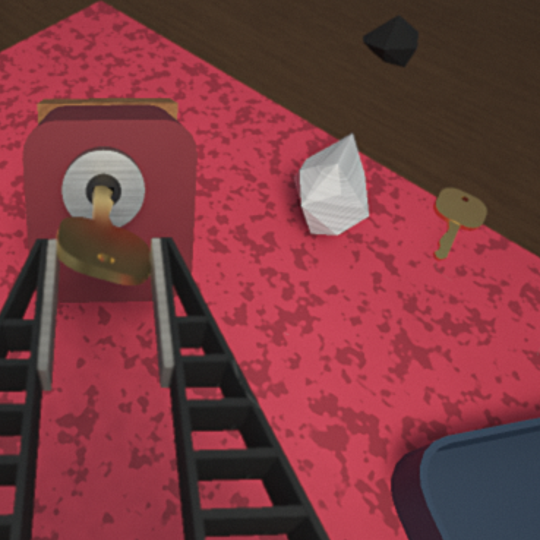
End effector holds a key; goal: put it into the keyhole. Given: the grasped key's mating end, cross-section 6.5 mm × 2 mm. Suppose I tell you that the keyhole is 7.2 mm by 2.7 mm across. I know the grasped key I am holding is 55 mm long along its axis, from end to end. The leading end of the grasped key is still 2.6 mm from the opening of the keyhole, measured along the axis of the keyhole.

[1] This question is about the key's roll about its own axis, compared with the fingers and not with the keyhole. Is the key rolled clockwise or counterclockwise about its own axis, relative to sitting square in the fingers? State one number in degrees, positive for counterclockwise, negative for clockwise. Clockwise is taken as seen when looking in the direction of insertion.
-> -18.9
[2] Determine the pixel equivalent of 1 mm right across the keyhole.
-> 2.9
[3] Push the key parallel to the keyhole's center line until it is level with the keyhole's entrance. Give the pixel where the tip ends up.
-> (103, 186)
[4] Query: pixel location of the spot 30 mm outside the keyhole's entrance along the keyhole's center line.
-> (104, 218)
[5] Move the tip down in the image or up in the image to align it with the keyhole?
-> down
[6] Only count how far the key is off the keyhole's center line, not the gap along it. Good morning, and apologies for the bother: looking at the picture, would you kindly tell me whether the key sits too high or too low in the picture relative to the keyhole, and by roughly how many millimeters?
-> Too high, by 1.6 mm
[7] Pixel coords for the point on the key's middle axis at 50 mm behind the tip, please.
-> (104, 263)
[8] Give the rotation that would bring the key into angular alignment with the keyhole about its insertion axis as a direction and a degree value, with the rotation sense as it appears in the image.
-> anticlockwise 18.9 deg
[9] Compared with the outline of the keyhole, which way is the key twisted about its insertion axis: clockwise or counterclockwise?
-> It's twisted clockwise.
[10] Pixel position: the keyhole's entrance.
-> (103, 191)
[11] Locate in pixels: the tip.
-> (103, 188)
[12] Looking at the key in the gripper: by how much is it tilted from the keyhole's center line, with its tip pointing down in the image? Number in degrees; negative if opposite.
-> -7.1
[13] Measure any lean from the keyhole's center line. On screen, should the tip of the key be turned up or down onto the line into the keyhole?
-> down
